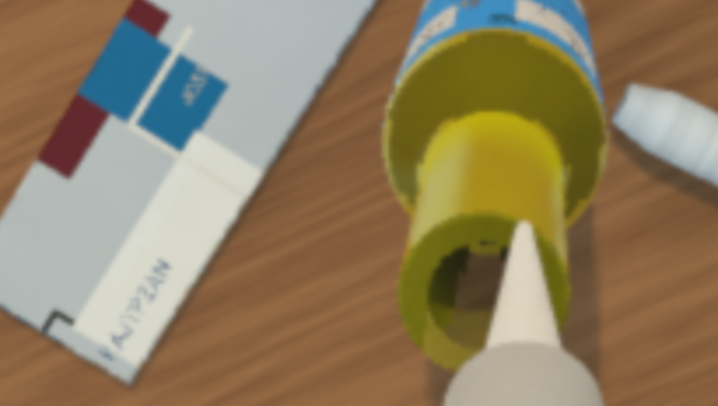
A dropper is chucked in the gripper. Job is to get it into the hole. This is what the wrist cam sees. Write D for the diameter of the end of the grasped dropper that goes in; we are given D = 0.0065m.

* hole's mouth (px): (483, 296)
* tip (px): (523, 229)
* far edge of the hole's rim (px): (481, 350)
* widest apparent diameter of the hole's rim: 113 px
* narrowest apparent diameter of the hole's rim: 107 px
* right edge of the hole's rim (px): (540, 299)
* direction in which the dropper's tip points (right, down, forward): [-0.01, -0.26, 0.97]
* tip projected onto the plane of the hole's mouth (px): (524, 206)

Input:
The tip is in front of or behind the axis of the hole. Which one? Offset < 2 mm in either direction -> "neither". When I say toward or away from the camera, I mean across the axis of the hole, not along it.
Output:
in front

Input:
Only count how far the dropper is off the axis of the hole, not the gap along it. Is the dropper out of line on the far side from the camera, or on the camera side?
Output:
On the camera side, 8.4 mm.

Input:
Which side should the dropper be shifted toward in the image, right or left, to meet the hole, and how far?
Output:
Left, 3.2 mm

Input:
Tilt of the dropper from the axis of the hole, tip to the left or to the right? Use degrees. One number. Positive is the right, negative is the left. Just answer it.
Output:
0
